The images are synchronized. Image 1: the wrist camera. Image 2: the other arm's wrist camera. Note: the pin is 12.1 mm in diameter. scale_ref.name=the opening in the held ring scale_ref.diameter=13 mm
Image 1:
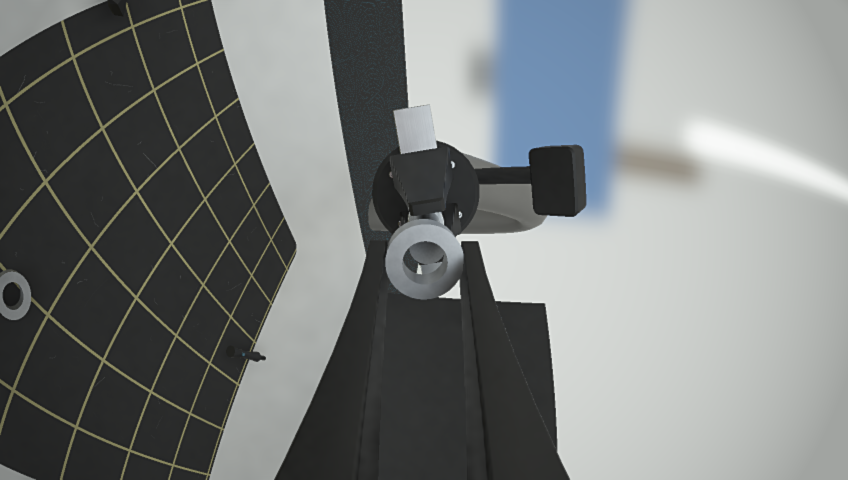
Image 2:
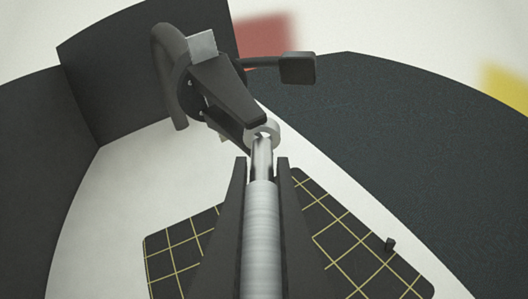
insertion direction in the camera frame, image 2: [0.00, 0.69, -0.72]
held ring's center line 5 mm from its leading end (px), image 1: (424, 259)
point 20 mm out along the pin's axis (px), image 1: (429, 269)
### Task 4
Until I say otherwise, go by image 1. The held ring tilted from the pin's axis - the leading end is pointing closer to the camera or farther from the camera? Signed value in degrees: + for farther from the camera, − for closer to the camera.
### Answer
2
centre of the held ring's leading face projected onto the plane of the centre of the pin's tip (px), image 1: (422, 248)
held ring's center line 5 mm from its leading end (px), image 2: (262, 134)
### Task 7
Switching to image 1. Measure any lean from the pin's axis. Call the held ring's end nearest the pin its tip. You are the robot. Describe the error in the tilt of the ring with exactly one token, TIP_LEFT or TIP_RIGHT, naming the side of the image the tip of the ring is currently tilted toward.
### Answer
TIP_LEFT
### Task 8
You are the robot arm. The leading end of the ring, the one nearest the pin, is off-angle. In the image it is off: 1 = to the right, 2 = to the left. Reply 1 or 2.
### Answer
2
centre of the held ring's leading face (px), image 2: (261, 139)
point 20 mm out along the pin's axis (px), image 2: (262, 124)
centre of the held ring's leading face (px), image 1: (423, 254)
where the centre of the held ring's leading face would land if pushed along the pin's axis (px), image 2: (261, 147)
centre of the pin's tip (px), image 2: (262, 145)
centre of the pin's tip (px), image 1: (427, 246)
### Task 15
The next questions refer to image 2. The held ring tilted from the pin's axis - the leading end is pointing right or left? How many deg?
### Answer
left, 2°
